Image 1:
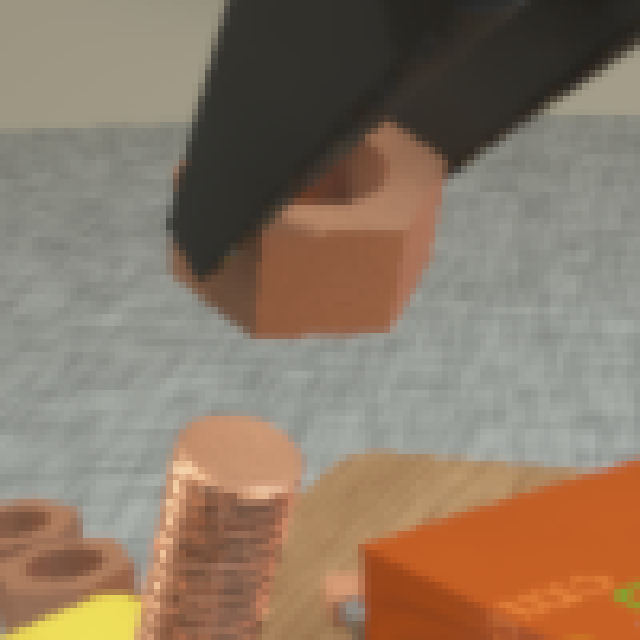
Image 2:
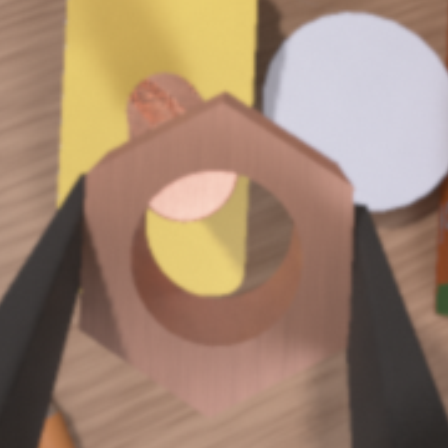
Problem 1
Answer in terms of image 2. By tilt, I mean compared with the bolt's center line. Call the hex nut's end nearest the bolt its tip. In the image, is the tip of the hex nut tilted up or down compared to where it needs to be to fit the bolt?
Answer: down

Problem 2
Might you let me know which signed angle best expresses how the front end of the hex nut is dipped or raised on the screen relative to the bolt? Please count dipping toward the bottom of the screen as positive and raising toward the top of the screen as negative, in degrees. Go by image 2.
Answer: +3°

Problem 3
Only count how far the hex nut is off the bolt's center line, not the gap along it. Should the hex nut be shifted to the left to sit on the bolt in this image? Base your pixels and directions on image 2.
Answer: Yes

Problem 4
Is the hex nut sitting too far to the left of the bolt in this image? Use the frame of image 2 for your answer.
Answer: No

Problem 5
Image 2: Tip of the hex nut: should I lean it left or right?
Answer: Left.

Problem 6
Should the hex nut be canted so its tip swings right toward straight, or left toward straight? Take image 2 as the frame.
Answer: Left
